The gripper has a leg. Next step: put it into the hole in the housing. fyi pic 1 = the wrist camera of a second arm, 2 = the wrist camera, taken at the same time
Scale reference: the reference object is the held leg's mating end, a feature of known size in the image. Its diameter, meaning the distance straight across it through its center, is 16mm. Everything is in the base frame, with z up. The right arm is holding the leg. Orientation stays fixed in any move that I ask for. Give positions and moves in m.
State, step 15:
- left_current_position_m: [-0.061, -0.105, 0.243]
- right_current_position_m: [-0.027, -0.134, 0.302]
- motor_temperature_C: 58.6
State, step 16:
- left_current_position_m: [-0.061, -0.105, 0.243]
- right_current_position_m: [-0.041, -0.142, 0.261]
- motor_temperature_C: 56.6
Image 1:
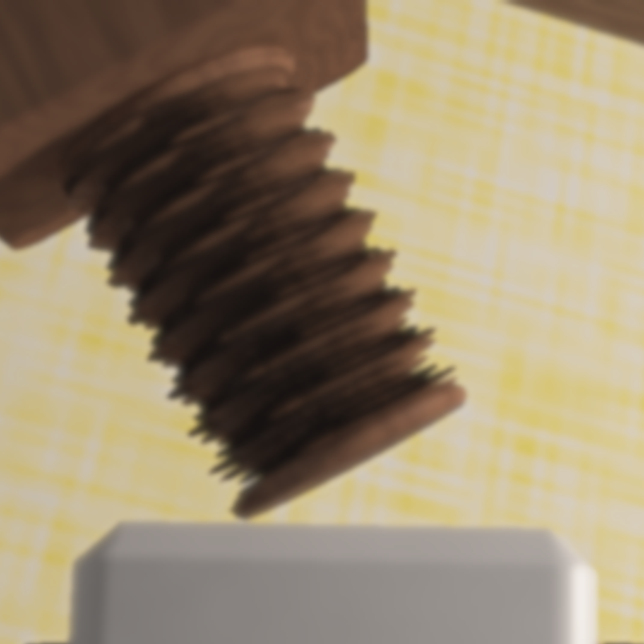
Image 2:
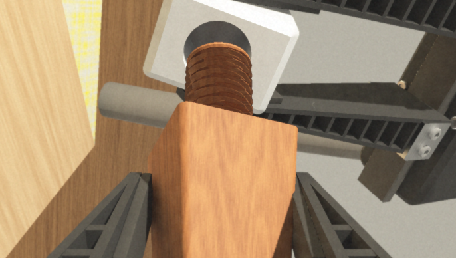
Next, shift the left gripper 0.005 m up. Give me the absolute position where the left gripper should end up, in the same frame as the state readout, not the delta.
[-0.061, -0.105, 0.248]
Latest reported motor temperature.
56.6 C
